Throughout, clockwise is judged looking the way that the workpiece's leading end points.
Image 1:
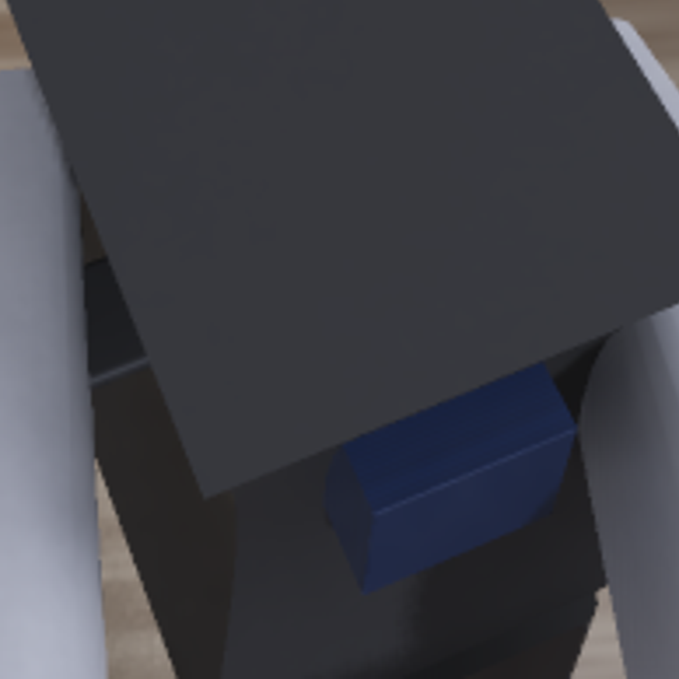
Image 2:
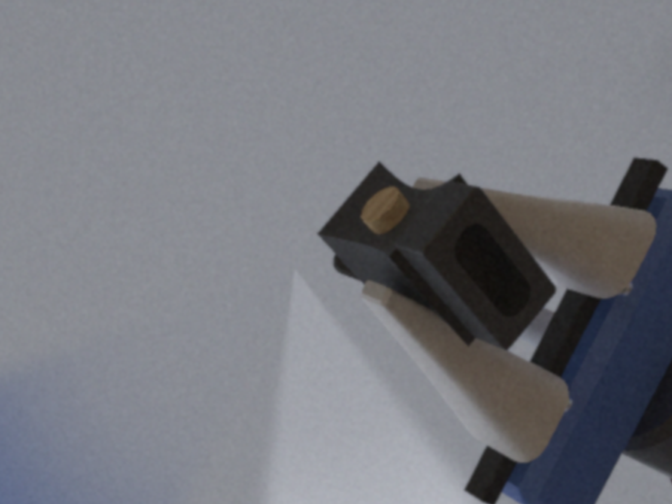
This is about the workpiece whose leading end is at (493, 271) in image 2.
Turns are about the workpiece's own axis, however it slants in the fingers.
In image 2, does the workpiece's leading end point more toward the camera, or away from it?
Toward

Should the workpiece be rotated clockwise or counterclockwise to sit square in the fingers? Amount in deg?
Clockwise, 17 degrees

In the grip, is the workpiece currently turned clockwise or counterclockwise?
Counterclockwise
